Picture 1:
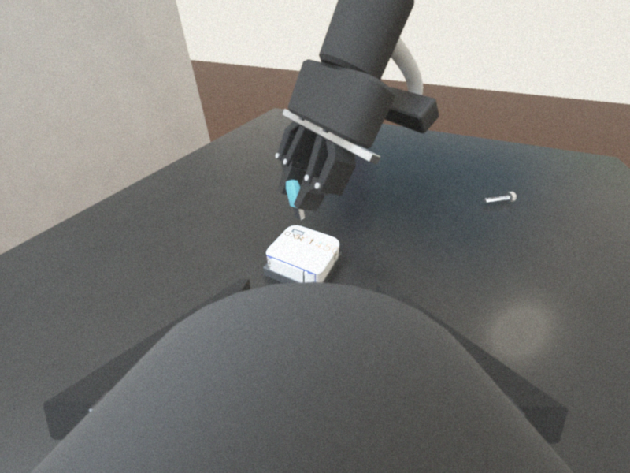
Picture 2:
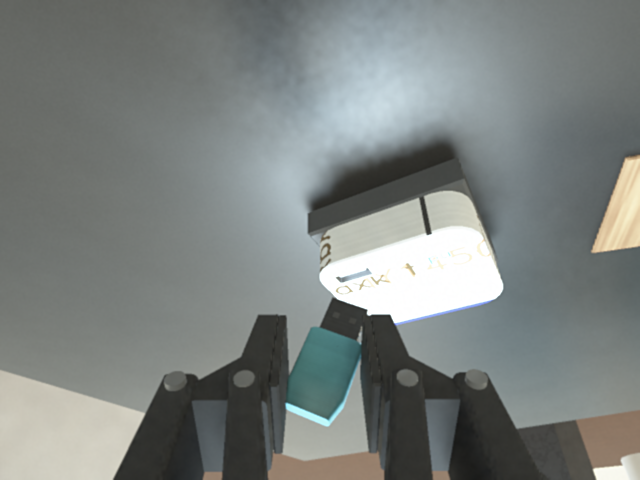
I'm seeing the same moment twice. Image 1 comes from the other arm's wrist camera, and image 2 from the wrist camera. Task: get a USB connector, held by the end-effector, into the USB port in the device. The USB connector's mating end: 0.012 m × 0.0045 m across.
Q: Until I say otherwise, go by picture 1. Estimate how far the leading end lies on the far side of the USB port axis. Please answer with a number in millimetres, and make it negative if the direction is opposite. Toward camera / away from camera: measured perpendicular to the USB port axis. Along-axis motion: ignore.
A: 3.9
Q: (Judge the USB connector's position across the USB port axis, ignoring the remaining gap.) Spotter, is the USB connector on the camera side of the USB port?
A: No
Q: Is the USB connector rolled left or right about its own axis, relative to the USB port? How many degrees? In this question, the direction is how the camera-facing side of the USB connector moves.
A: 28.6 degrees left
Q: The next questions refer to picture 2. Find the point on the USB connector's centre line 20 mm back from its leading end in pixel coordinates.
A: (327, 363)
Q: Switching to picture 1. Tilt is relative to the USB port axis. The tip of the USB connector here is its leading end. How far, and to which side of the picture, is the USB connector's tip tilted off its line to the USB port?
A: 10.6° to the right
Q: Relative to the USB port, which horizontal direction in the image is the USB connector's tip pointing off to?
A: Right
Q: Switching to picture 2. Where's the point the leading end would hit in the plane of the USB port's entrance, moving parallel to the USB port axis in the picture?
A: (348, 268)
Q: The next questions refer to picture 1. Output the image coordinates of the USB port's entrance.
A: (297, 231)
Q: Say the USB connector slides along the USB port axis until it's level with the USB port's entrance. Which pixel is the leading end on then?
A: (300, 229)
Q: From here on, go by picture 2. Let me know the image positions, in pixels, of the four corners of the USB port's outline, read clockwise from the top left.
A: (333, 276), (367, 266), (374, 274), (340, 283)
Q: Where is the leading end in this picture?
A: (350, 306)
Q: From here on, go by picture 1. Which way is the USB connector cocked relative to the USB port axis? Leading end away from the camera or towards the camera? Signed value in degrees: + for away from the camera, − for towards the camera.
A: -19.3
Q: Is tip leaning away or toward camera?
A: toward
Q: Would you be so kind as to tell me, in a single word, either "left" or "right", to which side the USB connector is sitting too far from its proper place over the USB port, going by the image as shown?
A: right
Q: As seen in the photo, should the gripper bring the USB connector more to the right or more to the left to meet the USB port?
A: It should bring it more to the left.
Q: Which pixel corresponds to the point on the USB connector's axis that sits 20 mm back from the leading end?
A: (295, 197)
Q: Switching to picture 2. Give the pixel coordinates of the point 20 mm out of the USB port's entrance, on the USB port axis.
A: (357, 329)
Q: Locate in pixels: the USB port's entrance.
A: (353, 275)
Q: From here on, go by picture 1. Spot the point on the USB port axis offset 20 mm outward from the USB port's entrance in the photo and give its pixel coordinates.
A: (297, 215)
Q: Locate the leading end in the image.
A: (300, 217)
